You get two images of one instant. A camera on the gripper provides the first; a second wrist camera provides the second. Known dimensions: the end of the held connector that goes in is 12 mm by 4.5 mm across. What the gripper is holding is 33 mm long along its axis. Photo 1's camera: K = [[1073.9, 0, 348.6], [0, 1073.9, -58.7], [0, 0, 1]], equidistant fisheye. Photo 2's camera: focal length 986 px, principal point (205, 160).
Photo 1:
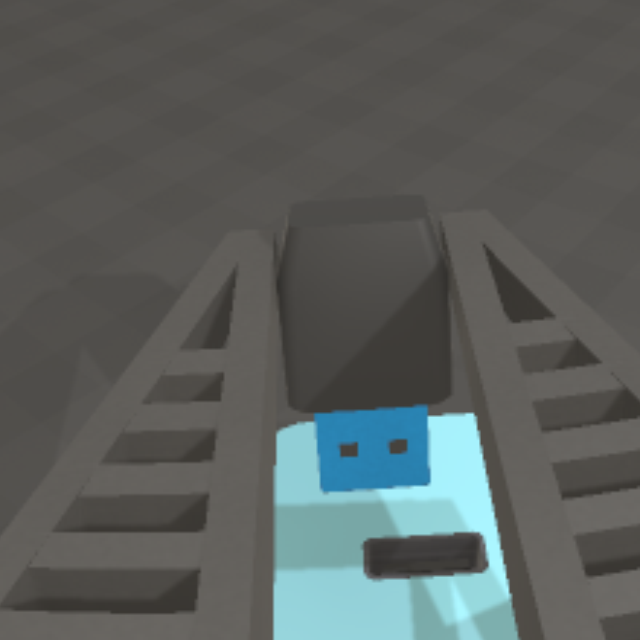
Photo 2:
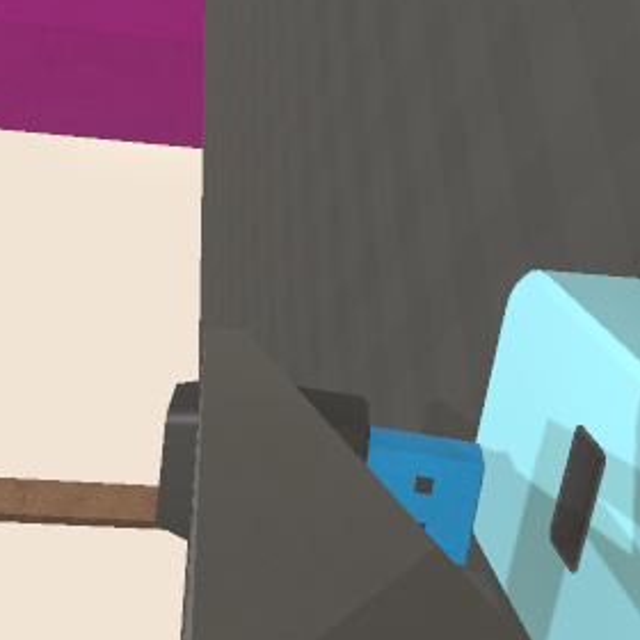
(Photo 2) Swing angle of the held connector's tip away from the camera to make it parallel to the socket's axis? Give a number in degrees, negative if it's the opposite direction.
12
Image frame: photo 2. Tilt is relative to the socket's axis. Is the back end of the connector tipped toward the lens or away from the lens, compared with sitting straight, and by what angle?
Away from the lens, 12°
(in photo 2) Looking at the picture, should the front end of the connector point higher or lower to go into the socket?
higher
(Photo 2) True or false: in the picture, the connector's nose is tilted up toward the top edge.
False
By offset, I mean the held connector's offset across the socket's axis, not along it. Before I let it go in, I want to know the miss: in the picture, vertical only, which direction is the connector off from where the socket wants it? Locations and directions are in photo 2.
Down
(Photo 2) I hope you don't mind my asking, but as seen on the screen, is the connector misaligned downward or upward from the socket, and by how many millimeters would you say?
Downward, 1.1 mm
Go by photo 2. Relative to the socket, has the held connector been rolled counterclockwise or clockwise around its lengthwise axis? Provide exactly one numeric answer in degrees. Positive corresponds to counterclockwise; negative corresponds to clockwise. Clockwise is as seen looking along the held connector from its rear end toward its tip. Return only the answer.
1
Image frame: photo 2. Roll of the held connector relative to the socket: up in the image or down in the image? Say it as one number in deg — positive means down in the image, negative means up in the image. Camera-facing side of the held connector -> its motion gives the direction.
-1
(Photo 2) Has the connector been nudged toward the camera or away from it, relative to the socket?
Away from it
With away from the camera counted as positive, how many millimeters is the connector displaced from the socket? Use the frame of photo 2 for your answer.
7.7 mm
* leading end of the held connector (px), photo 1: (374, 479)
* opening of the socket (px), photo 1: (425, 555)
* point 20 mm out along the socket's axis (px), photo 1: (428, 435)
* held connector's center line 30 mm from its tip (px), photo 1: (359, 235)
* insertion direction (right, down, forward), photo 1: [0.03, 0.95, 0.32]
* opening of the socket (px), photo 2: (576, 498)
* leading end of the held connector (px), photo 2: (473, 504)
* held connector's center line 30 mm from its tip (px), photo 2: (191, 457)
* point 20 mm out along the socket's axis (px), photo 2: (380, 487)
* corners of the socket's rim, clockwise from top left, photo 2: (579, 428), (603, 457), (573, 569), (551, 536)
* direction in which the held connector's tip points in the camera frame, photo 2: [0.99, 0.13, -0.11]
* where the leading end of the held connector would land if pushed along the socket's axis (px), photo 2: (540, 508)
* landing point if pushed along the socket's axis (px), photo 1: (375, 521)
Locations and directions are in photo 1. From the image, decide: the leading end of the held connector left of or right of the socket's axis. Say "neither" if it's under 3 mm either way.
left
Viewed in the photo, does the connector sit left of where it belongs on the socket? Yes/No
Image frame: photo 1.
Yes
